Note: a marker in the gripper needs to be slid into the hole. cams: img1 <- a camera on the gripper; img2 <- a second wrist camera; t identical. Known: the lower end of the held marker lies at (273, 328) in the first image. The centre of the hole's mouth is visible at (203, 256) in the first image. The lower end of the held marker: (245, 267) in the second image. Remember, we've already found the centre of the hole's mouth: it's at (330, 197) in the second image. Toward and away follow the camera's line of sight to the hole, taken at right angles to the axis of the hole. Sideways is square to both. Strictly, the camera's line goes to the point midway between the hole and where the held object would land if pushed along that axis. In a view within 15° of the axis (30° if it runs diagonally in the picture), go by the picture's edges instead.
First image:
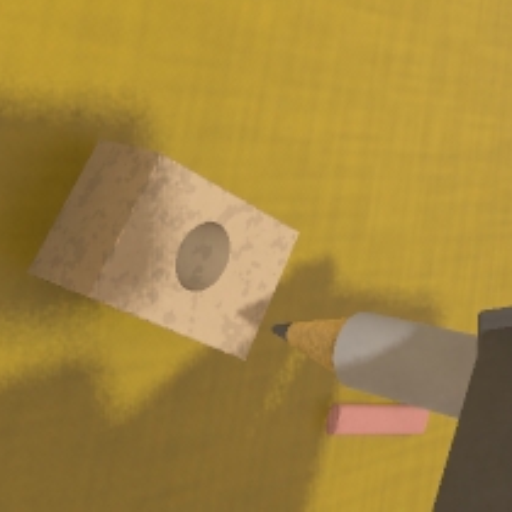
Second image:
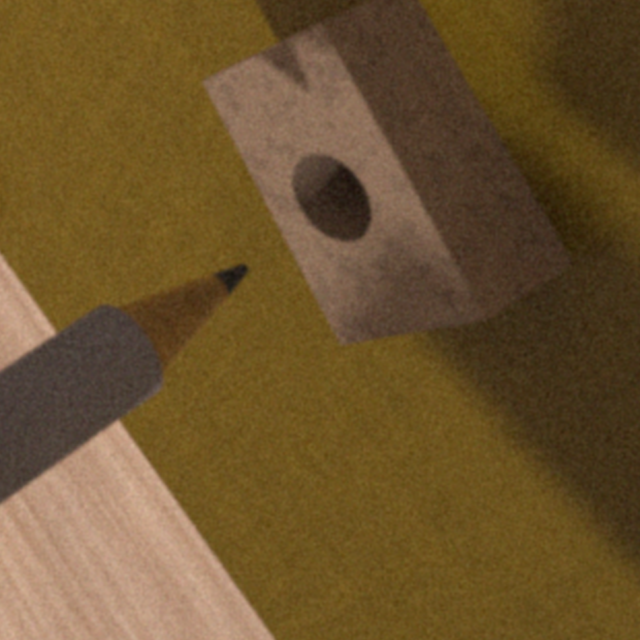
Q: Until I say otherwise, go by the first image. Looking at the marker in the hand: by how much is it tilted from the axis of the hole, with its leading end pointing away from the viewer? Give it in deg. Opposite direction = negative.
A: +5

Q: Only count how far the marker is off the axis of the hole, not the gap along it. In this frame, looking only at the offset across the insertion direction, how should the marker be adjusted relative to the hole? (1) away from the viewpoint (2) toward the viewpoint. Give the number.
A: 1

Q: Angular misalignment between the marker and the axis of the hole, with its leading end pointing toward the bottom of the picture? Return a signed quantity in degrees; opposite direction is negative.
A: +4

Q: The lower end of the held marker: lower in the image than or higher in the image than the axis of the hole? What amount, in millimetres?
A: lower, 8.3 mm

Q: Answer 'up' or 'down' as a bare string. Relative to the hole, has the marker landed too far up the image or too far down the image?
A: down
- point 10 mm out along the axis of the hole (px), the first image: (235, 266)
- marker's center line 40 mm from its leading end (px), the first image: (435, 368)
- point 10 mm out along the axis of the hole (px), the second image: (287, 220)
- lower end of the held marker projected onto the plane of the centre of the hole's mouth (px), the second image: (376, 196)
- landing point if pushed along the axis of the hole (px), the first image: (178, 294)
